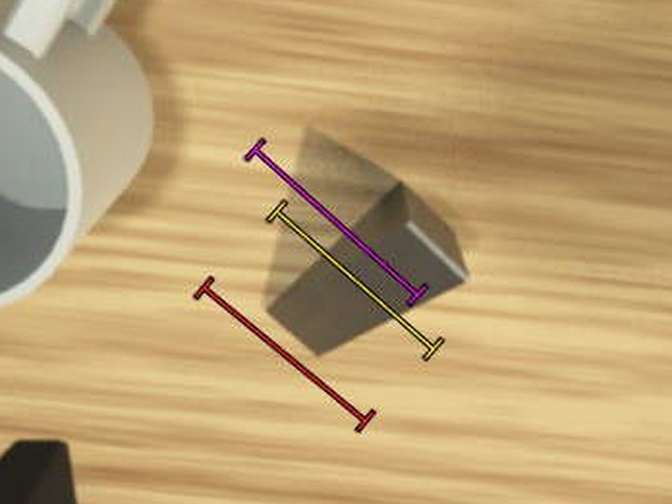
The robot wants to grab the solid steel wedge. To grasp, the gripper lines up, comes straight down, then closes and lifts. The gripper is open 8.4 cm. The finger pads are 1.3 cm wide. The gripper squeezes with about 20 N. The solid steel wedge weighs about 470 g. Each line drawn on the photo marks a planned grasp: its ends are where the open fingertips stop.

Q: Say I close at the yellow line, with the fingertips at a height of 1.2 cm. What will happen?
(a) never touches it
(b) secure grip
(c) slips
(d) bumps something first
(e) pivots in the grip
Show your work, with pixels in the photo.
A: Open fingertips: (276, 211) and (433, 348)
Way in: clear.
The fingers overlap it by 1.9 cm from their tips.
Width at the pads: 2.9 cm
Once gripped, the pads press on it head-on.
Weight: about 470 g
Center of mass: (379, 267), 1.1 cm horizontally from the middle of where it's gripped
The pads can hold that.
Answer: b
